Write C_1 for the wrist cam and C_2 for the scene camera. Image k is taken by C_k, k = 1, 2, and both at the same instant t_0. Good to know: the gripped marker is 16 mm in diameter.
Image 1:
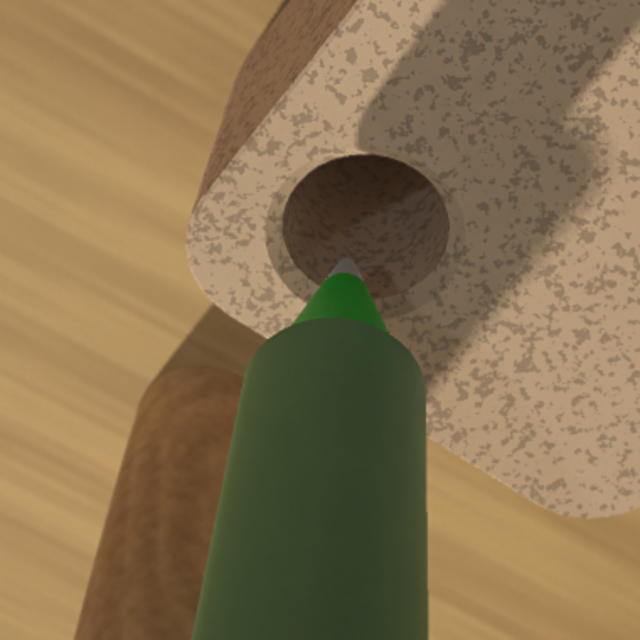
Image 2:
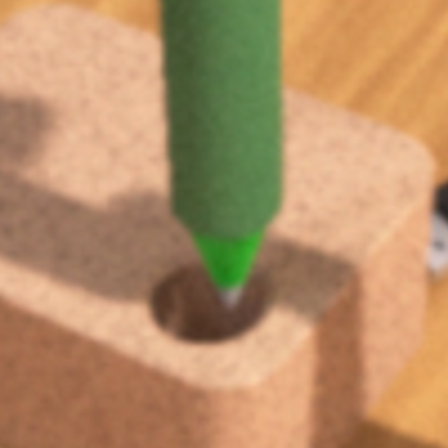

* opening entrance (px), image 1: (365, 236)
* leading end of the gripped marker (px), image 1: (346, 264)
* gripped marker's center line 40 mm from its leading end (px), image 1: (318, 566)
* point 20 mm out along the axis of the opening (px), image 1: (356, 358)
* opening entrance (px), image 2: (206, 295)
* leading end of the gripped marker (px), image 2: (229, 302)
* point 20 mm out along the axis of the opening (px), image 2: (202, 195)
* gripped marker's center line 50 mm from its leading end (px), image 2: (221, 34)
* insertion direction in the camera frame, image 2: [0.05, 0.66, 0.75]
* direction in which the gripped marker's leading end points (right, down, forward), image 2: [0.05, 0.66, 0.75]
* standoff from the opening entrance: 0.1 mm
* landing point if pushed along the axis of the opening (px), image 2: (229, 303)
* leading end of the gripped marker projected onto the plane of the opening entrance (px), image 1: (346, 263)
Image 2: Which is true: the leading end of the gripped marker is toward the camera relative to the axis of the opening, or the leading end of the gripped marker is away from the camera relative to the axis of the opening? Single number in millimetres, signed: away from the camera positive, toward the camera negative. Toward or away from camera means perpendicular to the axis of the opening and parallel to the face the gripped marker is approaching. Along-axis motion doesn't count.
-1.8
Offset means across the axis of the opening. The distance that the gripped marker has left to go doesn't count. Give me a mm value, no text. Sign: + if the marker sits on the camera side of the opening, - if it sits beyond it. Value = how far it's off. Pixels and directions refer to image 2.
1.8
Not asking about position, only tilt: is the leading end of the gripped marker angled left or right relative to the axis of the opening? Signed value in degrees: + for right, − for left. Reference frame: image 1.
0.0
